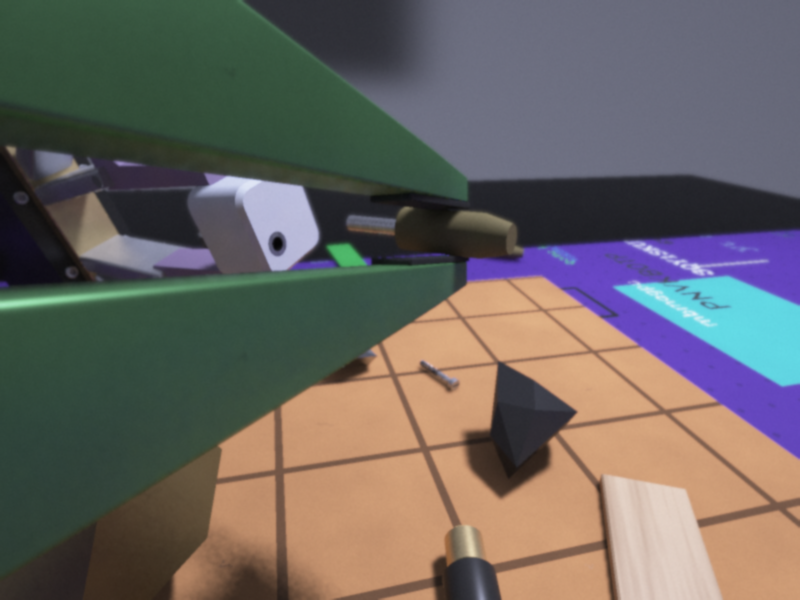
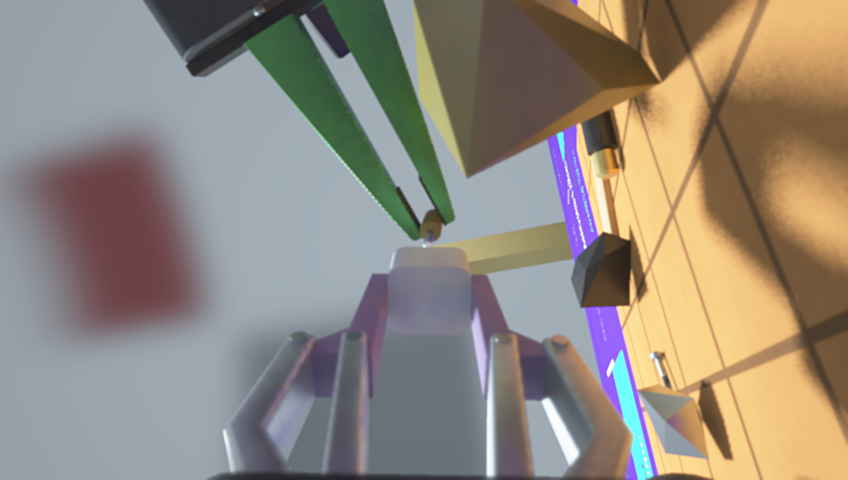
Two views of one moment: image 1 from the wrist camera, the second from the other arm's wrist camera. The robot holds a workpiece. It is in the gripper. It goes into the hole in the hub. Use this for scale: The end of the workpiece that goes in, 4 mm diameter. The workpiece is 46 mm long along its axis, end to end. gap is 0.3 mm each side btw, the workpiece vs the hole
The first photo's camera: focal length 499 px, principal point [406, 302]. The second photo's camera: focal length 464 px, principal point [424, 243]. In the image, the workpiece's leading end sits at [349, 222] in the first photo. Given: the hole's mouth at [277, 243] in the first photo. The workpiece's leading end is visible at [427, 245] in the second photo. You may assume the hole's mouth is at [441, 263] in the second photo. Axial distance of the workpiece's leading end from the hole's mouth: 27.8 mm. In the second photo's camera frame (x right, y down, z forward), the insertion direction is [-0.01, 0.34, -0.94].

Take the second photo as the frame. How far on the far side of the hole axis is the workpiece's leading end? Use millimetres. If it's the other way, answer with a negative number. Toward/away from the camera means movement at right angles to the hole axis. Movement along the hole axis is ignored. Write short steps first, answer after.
The second photo: tip at [427, 245], hole at [441, 263]
The first photo: tip at [349, 222], hole at [277, 243]
Let g be the gap along the axis, d the offset away from the second photo's camera, and s the offset to the right in the second photo
s ≈ -6.1 mm
In the second photo it looks 8.7 mm out along the axis: 0.38 g - 0.93 d - 0.04 s = 8.7
In the first photo it looks 18.9 mm out along the axis: 0.71 g + 0.62 d + 0.34 s = 18.9
Solving: g = 27.6 mm, d = 2.2 mm
So: 2.2
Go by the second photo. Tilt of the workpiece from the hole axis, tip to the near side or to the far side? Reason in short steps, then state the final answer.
Tip at [427, 245]
30 mm back along its center line: [432, 224]
If it were straight, that would be at [428, 226]
The difference has a component of 1.7 px to the near side
At about 1.81 px/mm, that's 1.7 / 1.81 = 0.9 mm
Its rear end leans asin(0.9 / 30) = 2° that way, so its tip points to the far side
So: far side
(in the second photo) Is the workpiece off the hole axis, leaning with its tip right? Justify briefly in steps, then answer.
Tip at [427, 245]
30 mm back along its center line: [432, 224]
If it were straight, that would be at [428, 226]
The difference has a component of 4.2 px right
At about 1.9 px/mm, that's 4.2 / 1.9 = 2.2 mm
Its rear end leans asin(2.2 / 30) = 4° that way, so its tip points left
So: no
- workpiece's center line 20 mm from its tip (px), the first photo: [412, 229]
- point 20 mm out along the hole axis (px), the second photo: [441, 246]
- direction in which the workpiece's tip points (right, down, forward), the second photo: [-0.09, 0.37, -0.93]
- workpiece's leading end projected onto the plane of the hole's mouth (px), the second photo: [427, 268]
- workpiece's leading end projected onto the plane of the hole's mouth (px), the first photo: [275, 222]
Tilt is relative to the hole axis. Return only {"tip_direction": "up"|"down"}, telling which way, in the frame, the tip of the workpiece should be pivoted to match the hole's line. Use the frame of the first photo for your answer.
{"tip_direction": "down"}
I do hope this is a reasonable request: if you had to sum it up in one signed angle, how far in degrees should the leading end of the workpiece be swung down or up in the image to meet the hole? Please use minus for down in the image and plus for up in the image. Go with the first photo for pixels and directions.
-5°
